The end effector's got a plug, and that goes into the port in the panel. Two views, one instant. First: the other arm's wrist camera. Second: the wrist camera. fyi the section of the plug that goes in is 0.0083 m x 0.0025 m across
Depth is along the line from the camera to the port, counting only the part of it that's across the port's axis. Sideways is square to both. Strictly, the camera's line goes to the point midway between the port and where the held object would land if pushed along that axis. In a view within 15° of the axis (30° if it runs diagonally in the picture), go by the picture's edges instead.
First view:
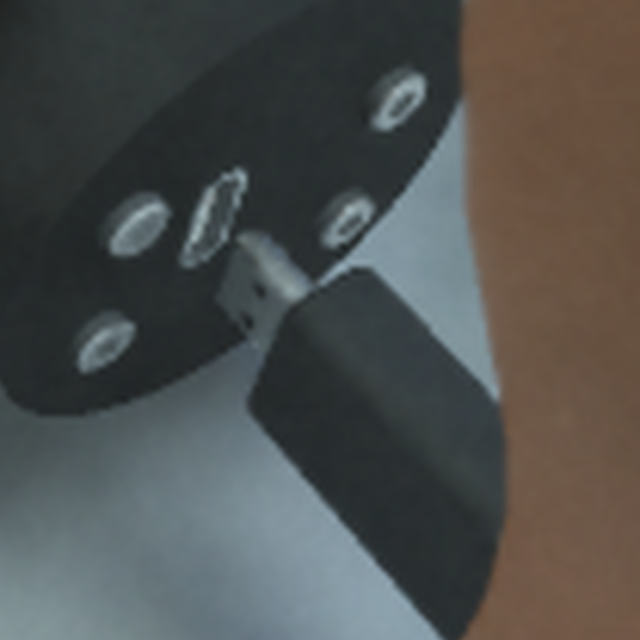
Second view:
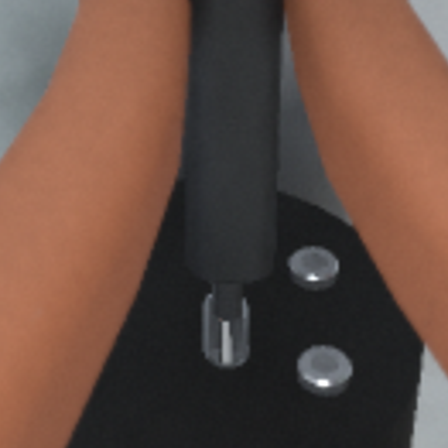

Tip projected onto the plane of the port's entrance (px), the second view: [224, 317]
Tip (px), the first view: [237, 263]
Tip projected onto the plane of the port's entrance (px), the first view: [208, 232]
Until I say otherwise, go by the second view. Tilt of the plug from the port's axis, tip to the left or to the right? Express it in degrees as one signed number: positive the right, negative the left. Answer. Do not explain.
1
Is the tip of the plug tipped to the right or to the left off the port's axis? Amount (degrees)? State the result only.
1° right
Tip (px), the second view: [225, 292]
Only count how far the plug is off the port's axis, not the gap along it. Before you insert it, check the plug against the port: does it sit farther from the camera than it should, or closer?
Farther
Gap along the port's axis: 3 mm
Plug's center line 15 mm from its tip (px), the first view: [384, 428]
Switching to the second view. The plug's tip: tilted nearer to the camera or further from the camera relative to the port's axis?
Nearer
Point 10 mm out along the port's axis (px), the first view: [307, 323]
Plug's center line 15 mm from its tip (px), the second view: [227, 156]
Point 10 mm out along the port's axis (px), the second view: [228, 244]
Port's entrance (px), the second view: [226, 328]
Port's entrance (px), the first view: [212, 220]
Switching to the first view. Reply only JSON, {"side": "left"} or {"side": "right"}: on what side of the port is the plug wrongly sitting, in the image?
{"side": "left"}
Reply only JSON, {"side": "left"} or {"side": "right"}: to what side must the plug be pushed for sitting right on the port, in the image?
{"side": "right"}
